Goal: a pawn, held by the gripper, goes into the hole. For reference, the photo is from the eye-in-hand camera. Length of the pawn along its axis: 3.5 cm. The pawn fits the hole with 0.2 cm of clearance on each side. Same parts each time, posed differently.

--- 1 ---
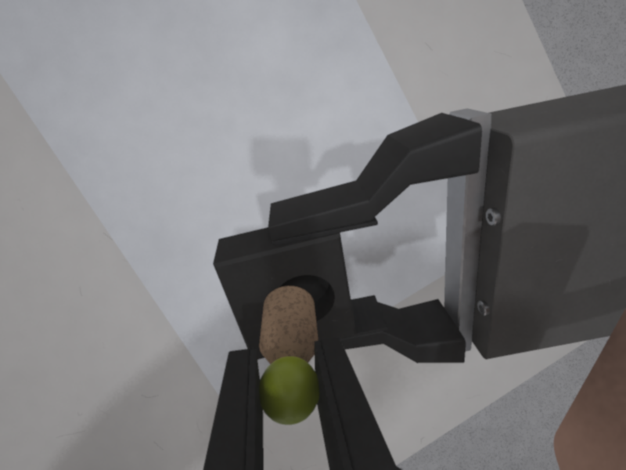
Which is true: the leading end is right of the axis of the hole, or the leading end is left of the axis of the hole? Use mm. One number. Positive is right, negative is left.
-4.9
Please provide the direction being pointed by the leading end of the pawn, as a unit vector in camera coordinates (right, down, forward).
[-0.07, -0.46, 0.88]

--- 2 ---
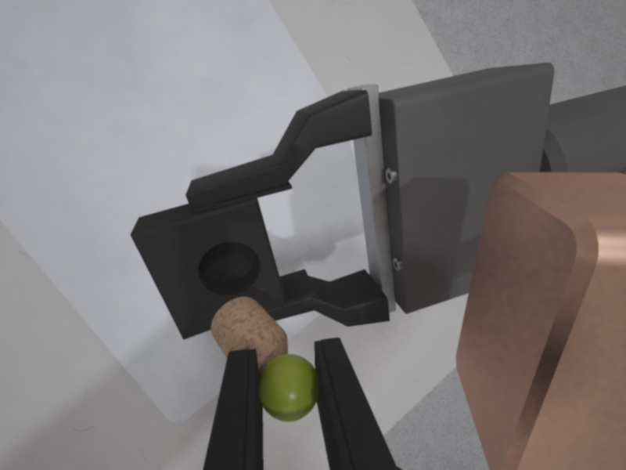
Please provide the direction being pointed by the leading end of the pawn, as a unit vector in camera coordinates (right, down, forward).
[-0.60, -0.33, 0.73]

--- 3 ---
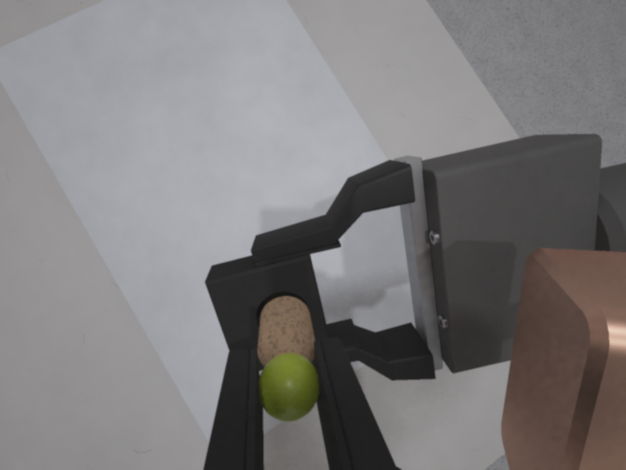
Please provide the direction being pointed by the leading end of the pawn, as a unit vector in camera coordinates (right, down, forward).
[-0.11, -0.28, 0.95]

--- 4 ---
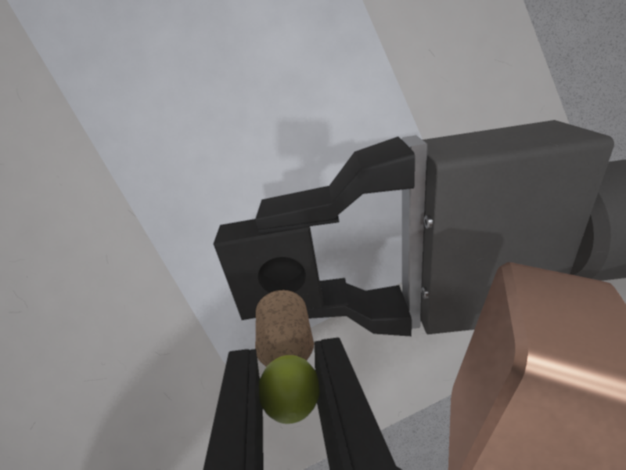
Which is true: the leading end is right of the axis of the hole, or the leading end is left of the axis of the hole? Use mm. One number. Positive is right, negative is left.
-0.3
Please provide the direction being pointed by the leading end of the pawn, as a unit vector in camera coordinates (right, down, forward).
[-0.16, -0.39, 0.91]

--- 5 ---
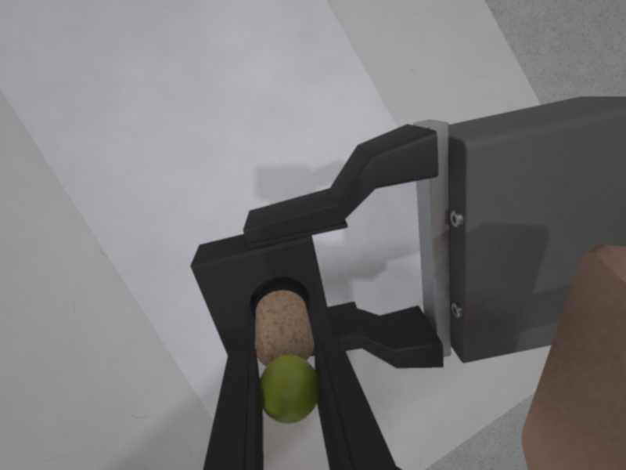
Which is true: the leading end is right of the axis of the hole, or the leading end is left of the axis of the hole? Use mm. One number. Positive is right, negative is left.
0.0
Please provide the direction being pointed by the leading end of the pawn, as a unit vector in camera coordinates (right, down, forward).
[-0.16, -0.39, 0.91]
